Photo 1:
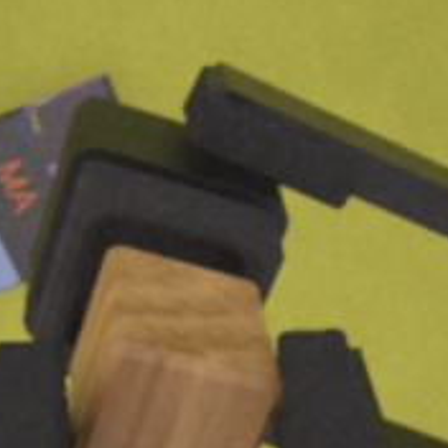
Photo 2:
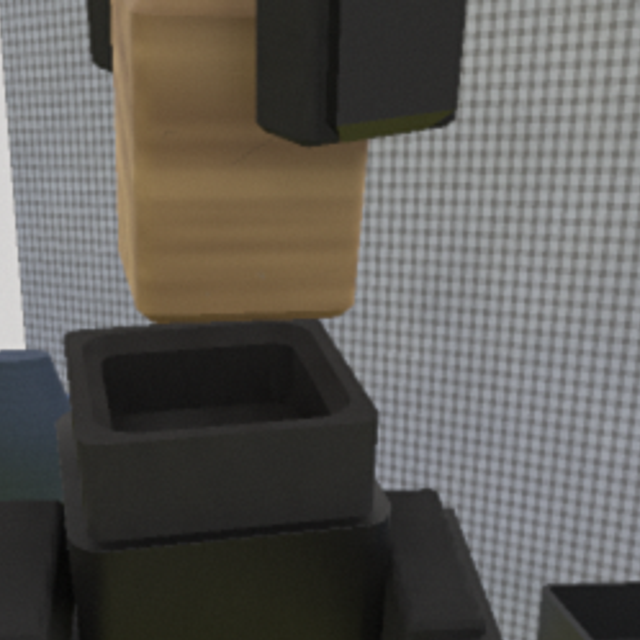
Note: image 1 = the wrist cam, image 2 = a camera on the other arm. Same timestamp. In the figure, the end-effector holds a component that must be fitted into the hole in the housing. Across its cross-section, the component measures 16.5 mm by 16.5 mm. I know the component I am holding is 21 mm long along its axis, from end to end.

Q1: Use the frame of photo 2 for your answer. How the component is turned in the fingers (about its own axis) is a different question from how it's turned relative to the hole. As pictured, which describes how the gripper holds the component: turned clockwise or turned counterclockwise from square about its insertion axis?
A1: It's held turned clockwise from square.

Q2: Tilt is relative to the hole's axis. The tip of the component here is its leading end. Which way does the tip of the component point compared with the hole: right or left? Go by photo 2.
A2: Left

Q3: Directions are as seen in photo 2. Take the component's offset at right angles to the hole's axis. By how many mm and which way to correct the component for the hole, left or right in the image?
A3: 1.8 mm left

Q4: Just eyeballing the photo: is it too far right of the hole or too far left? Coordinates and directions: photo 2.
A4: It's too far right.
